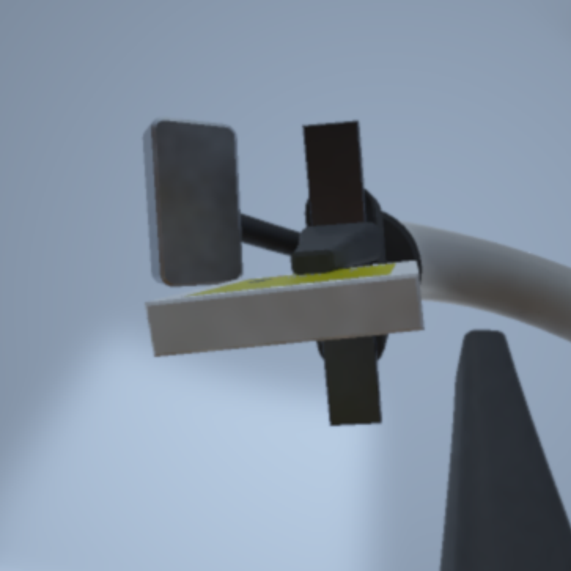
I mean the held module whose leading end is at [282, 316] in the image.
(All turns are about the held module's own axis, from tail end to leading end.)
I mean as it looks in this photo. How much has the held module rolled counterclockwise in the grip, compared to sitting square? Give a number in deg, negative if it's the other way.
2
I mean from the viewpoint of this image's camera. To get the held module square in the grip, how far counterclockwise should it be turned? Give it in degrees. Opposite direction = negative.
-2
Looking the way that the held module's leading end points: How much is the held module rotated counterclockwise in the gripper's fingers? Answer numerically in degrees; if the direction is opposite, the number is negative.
-2
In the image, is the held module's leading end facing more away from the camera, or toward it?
toward
